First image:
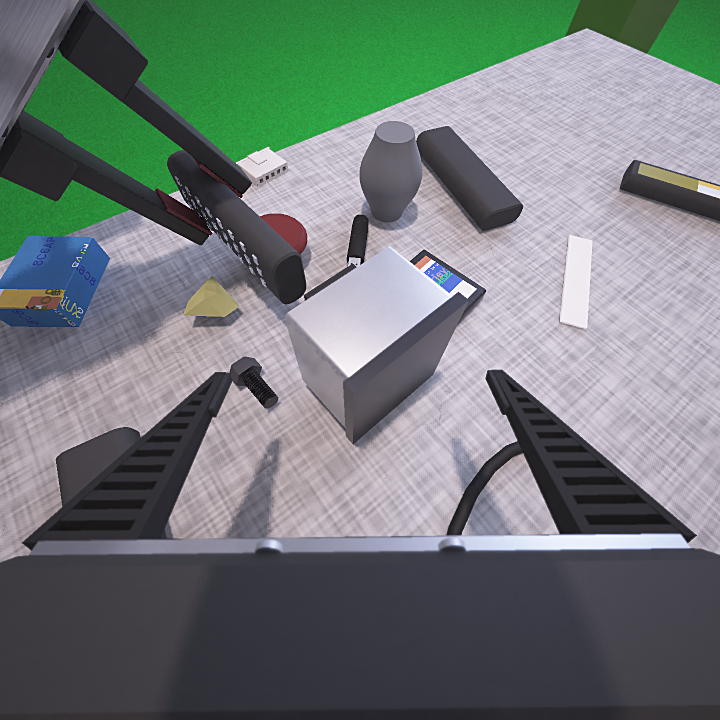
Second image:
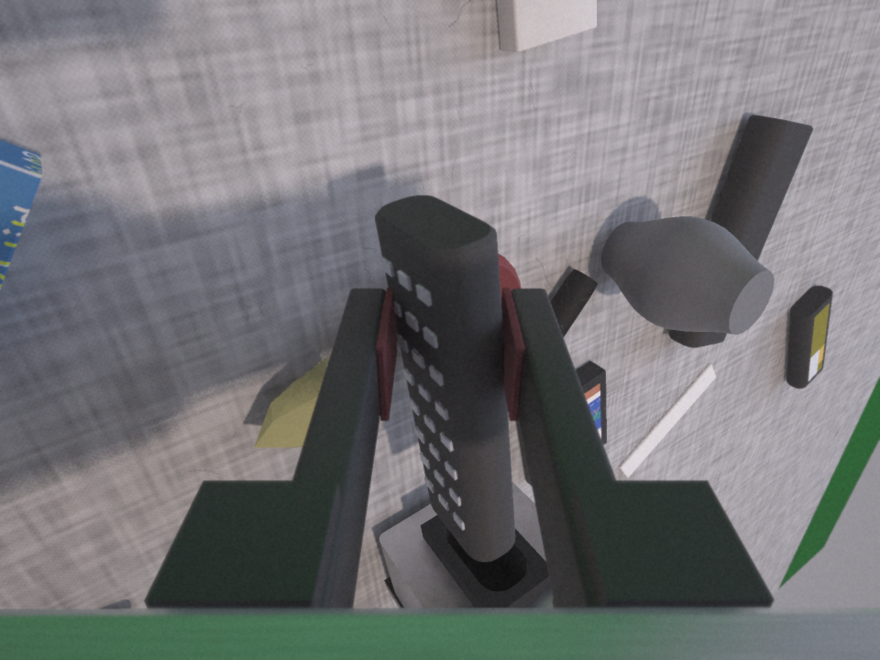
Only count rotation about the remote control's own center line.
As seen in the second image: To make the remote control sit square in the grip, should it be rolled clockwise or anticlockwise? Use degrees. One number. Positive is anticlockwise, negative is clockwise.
-32
